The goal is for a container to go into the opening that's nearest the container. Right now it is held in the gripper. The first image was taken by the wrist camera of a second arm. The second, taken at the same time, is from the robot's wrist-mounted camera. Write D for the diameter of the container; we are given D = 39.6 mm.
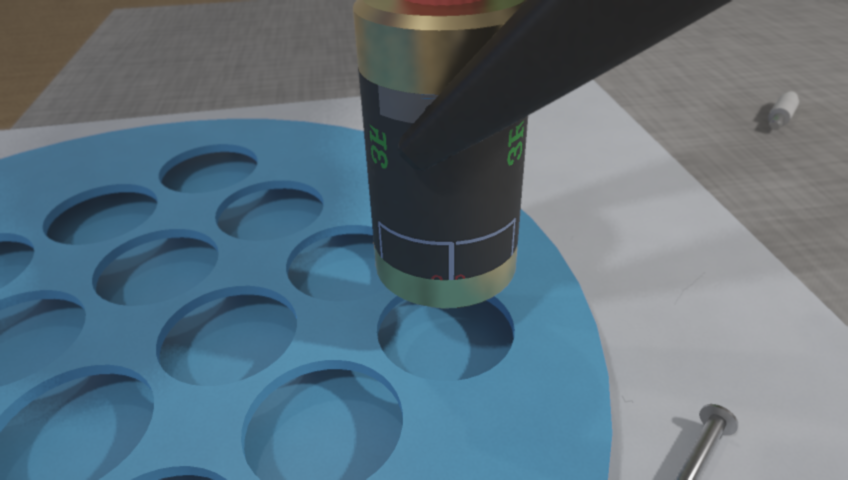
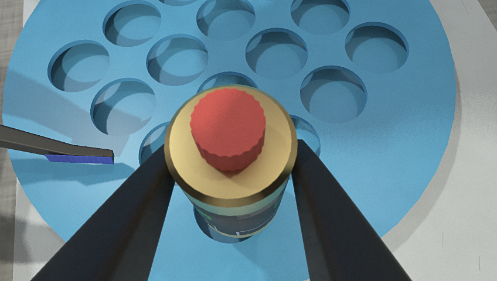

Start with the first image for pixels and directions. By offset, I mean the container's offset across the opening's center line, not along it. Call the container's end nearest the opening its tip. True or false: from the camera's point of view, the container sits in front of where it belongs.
False
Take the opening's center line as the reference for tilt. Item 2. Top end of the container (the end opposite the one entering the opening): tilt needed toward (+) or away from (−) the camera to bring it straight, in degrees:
2°
